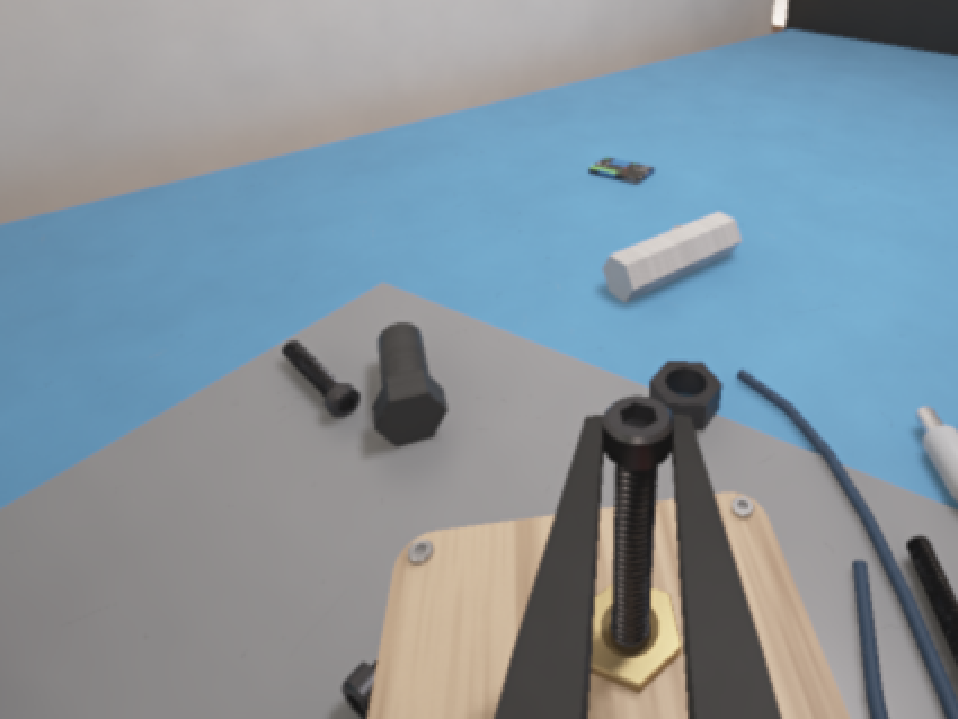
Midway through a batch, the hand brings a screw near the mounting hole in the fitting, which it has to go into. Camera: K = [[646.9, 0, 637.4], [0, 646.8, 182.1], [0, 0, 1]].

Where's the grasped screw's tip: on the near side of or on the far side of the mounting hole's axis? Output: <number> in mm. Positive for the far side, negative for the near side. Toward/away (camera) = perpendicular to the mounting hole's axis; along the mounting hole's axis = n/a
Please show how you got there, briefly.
Tip at (630, 628), mounting hole at (630, 626)
Gap along the axis ≈ 0.5 mm
Pushed straight in, it lands at (630, 630)
Its miss has a component of 3.9 px to the near side
Scale that way ≈ 5.17 px/mm
Offset = 3.9 / 5.17 = 0.8 mm
So: -0.8

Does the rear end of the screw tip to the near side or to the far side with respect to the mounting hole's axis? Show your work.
If it were straight, the screw would be seen about 31° from end-on
It's seen about 37° from end-on
Its rear end leans 37 - 31 = 6° to the far side, so its tip points to the near side
So: far side

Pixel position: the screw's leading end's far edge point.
(631, 610)

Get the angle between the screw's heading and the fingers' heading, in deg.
93 deg

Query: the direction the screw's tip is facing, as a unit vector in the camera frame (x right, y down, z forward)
[-0.03, 0.95, 0.32]

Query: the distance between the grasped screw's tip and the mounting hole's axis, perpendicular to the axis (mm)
0.8 mm

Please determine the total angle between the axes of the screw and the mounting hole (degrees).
5 deg
